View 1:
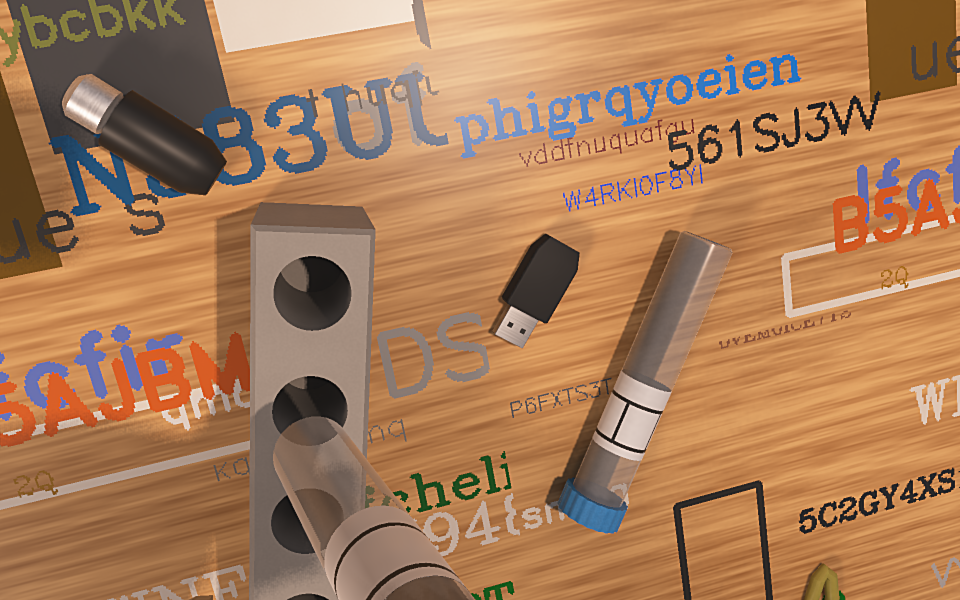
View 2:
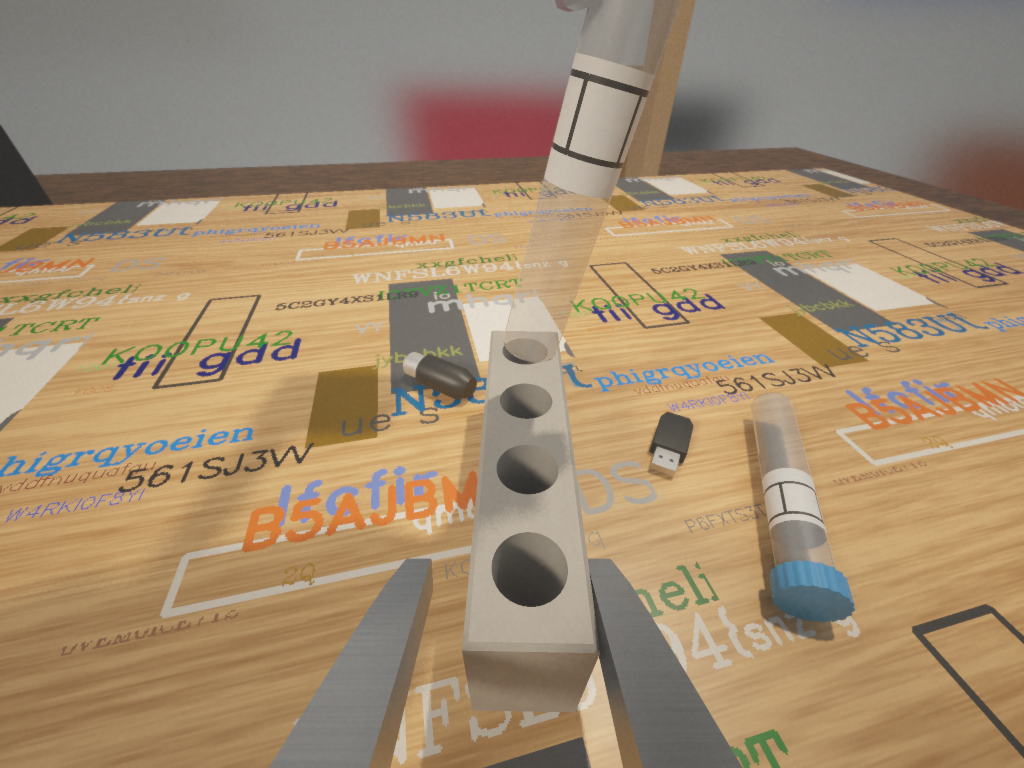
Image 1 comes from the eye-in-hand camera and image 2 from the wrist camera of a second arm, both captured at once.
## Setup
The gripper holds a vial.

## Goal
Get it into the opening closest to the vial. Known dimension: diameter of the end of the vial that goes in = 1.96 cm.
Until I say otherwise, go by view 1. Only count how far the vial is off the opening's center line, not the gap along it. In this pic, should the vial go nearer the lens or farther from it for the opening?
Nearer

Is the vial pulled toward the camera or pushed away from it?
pushed

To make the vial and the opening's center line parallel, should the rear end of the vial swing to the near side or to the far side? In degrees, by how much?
far side, 1 degree

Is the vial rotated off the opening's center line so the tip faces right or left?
left

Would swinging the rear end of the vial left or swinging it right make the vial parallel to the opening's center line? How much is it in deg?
left, 12 degrees

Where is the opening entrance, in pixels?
(310, 411)

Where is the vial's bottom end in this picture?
(311, 452)

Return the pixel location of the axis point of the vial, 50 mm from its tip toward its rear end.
(366, 540)

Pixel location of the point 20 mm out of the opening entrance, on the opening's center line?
(310, 438)

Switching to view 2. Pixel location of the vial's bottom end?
(529, 347)

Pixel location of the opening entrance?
(526, 400)

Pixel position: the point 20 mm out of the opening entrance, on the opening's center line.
(528, 360)

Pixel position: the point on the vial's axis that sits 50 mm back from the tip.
(572, 205)

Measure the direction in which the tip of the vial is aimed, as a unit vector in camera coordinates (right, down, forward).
[-0.22, 0.77, 0.60]

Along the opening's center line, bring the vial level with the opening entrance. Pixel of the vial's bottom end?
(526, 402)

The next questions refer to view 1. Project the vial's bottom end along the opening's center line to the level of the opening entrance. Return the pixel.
(310, 415)

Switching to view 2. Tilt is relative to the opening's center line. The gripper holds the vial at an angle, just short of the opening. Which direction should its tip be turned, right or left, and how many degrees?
Right, 12 degrees

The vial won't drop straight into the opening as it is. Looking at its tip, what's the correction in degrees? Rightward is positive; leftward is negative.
+12°
